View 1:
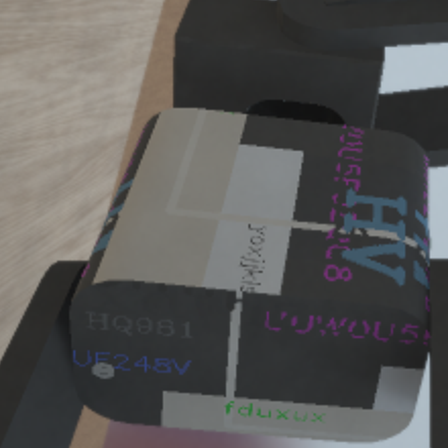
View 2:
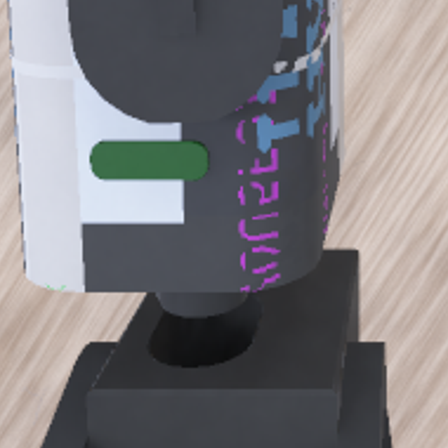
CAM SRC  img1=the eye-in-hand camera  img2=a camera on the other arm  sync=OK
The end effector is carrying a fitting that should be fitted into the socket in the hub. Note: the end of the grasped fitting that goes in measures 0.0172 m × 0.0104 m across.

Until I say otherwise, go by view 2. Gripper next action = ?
It's lined up and straight, so slide it straight in.
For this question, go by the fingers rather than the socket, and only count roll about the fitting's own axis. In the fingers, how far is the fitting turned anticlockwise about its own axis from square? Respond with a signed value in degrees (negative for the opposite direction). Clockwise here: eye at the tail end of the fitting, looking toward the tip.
-8.8
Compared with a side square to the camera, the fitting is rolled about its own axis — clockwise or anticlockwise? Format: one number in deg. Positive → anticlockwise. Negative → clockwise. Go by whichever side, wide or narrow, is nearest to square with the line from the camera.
-12.7
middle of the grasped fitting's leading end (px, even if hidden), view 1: (291, 145)
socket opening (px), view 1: (294, 128)
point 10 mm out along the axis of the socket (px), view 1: (287, 166)
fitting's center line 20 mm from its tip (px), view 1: (275, 232)
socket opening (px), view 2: (208, 324)
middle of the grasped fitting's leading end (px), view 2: (210, 283)
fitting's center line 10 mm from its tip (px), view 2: (207, 203)
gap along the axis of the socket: 5.3 mm
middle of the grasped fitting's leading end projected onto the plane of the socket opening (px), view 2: (211, 325)
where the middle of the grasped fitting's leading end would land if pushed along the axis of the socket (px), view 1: (295, 126)
